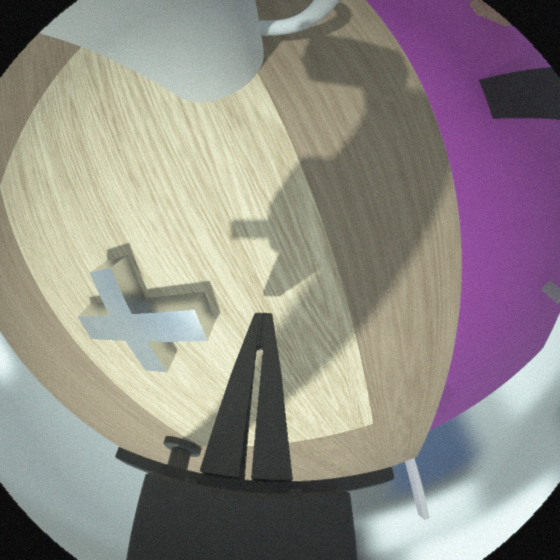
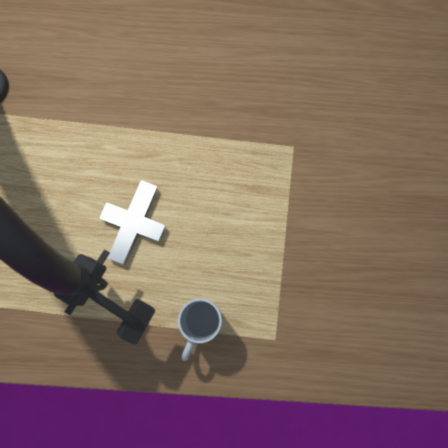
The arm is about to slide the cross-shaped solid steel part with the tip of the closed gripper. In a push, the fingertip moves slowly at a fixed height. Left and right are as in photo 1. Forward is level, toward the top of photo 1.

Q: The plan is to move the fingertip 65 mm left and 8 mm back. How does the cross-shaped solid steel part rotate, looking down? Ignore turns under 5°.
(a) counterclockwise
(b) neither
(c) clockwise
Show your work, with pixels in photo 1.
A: The push goes from (263, 314) to (181, 320).
In photo 1, it goes mostly left.
The center of mass is at (134, 320).
The push's line passes through the center of mass.
Pushing left, through the center of mass, slides it with almost no turn.
Answer: b

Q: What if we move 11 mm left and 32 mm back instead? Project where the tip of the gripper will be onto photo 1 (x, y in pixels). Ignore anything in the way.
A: (251, 346)

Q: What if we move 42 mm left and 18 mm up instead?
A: (199, 328)
